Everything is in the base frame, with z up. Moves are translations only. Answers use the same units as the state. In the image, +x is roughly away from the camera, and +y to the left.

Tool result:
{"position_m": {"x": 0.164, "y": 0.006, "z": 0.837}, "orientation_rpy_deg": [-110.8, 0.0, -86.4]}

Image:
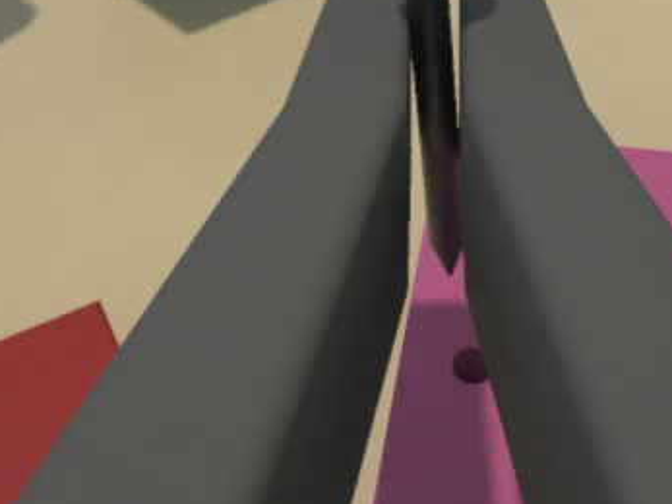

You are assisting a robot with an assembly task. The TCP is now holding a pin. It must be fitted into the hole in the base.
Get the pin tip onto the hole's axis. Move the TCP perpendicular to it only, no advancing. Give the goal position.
{"x": 0.164, "y": 0.004, "z": 0.837}
